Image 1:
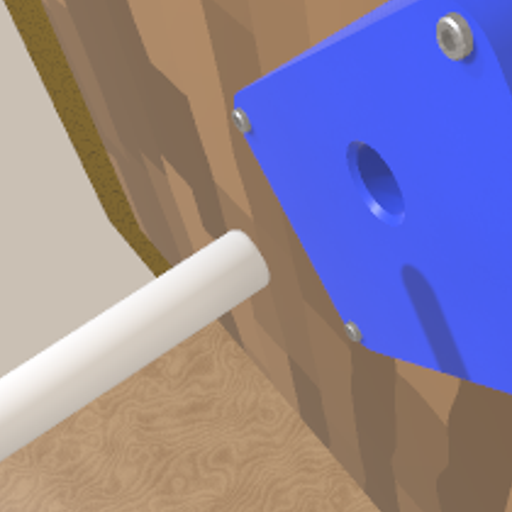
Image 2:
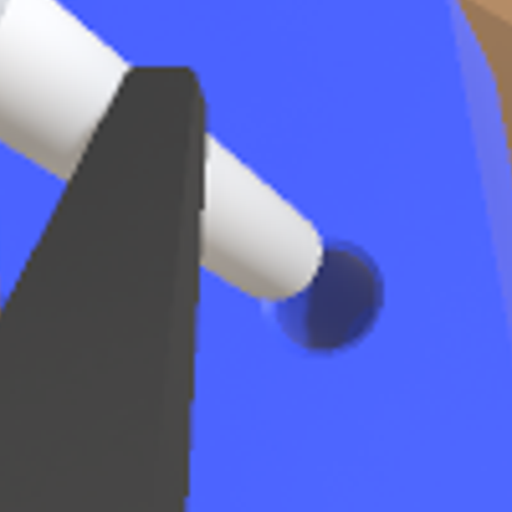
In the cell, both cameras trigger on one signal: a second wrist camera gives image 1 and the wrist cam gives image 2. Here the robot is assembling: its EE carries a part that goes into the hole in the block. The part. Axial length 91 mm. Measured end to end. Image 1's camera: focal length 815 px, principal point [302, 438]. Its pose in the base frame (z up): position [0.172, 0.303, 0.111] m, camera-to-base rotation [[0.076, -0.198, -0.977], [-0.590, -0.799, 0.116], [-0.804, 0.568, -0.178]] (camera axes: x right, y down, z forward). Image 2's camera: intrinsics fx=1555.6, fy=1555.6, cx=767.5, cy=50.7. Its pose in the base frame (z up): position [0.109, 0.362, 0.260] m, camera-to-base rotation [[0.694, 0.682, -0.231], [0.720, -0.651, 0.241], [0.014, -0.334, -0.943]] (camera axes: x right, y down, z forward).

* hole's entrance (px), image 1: [375, 184]
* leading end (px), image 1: [253, 255]
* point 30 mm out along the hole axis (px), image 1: [236, 274]
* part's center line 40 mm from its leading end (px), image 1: [51, 386]
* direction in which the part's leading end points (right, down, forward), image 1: [0.80, -0.57, 0.17]
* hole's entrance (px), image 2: [323, 297]
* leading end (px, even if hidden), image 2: [277, 257]
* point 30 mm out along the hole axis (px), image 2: [257, 250]
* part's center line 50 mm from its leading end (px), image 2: [117, 139]
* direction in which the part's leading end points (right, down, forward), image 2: [-0.01, 0.34, 0.94]
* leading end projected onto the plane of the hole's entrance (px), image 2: [331, 297]
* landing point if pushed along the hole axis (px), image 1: [372, 178]
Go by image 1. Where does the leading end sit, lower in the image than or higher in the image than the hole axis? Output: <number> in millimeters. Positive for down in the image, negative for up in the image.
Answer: -1.1
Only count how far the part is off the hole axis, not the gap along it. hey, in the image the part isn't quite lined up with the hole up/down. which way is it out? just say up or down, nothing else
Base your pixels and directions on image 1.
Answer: up
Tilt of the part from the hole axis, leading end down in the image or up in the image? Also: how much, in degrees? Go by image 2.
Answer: 0°
